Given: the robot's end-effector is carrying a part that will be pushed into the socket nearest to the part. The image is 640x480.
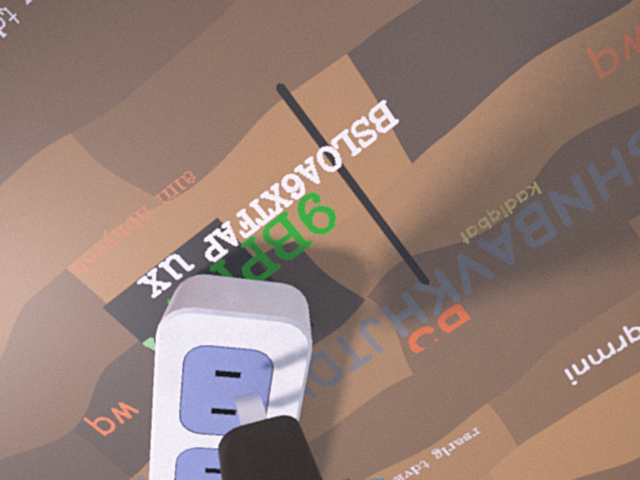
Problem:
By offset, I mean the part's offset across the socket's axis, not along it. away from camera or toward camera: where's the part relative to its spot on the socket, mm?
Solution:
away from camera, 1 mm

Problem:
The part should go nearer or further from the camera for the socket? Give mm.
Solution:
Nearer, 1 mm.

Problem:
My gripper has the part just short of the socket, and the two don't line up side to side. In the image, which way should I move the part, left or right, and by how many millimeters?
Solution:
Left, 7 mm

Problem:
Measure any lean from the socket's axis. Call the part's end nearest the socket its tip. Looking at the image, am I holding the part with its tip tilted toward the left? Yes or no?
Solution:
Yes

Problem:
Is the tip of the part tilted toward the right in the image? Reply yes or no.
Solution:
no

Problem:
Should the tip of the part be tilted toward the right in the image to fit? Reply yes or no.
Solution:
yes

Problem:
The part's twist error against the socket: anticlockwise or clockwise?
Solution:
The twist error is anticlockwise.

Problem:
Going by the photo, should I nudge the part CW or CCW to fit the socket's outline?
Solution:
Nudge it 10° CW.

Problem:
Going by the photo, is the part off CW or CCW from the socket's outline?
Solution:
It's off 10° CCW.
